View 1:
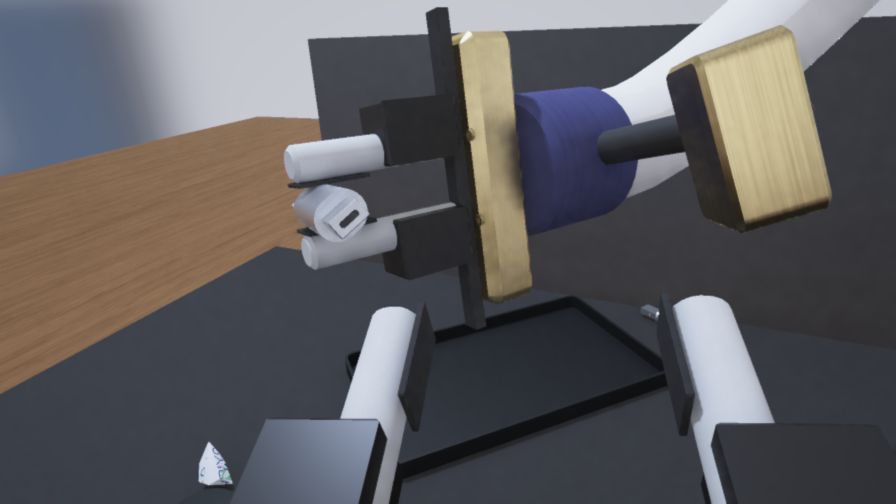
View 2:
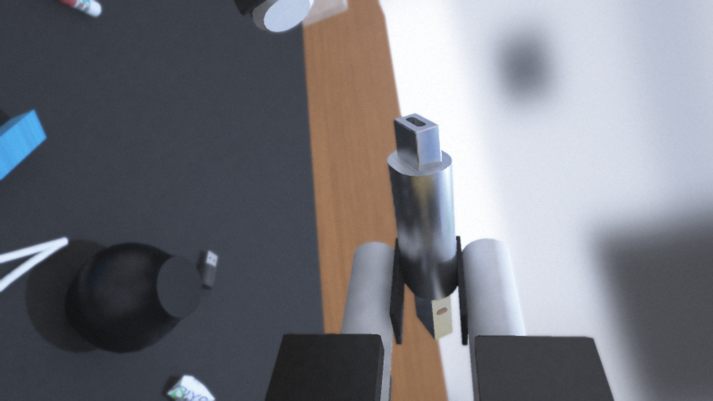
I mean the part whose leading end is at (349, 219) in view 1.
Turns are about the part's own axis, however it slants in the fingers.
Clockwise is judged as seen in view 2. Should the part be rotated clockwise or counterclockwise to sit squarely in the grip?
clockwise

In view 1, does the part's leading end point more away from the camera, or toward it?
toward

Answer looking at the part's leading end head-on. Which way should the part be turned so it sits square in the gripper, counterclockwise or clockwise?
clockwise
